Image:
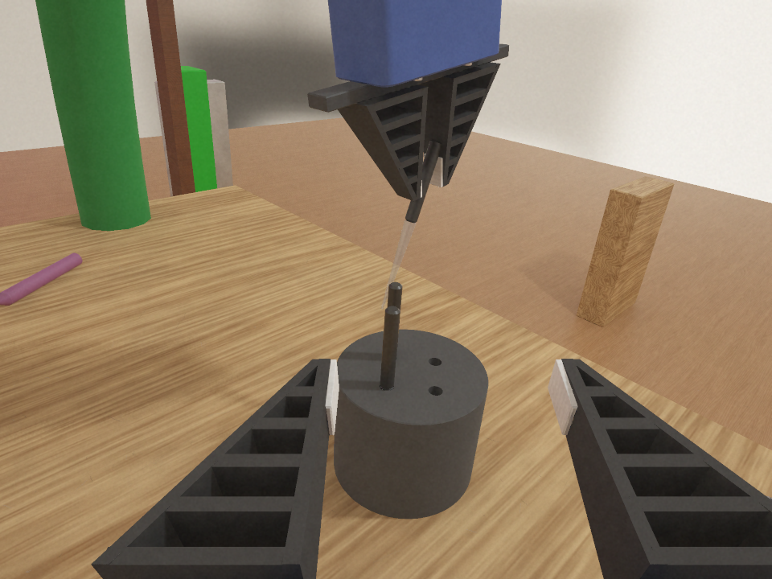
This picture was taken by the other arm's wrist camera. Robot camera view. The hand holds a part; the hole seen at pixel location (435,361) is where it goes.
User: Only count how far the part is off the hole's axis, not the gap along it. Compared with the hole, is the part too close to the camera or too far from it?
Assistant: Too far
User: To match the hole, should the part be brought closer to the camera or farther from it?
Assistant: Closer
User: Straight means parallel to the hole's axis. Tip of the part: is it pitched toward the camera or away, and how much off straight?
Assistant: Toward, 15°
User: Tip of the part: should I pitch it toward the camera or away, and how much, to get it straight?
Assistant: Away, 15°
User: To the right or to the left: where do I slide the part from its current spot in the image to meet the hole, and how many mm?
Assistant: To the right, 31 mm
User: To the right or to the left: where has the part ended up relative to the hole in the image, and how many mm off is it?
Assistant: To the left, 31 mm
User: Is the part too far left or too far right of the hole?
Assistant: left
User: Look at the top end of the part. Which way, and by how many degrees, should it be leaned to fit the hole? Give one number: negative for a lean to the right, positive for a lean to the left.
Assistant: +13°
